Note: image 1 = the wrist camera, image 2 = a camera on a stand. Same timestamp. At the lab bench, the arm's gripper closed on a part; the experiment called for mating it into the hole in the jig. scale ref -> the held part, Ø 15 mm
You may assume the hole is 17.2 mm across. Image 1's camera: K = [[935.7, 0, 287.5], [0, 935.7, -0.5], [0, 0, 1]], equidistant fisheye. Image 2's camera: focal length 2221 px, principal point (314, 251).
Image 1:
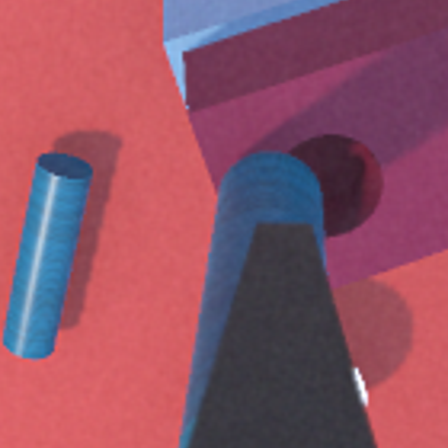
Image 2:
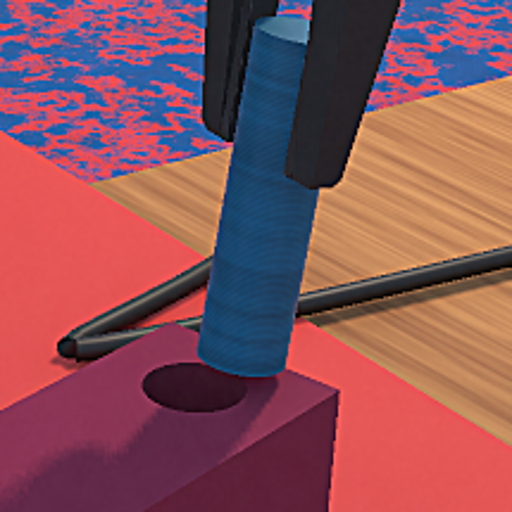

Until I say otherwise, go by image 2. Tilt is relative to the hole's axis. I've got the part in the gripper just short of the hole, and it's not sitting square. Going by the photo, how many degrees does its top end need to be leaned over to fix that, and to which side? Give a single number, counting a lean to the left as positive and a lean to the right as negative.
6°
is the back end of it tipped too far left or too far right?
right
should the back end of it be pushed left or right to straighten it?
left
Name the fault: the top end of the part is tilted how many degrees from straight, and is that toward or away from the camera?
5 degrees away from the camera
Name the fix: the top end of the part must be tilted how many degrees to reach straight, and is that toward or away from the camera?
5 degrees toward the camera
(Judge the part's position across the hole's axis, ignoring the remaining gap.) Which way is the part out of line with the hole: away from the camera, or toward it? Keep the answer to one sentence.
It is out of line away from the camera.
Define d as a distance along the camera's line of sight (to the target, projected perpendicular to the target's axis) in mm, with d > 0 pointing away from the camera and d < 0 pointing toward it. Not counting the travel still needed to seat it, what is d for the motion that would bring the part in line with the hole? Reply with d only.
-5
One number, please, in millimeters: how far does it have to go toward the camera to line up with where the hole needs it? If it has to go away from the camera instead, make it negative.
+5 mm
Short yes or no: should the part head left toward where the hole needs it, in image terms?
Yes
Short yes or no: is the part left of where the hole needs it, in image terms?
No
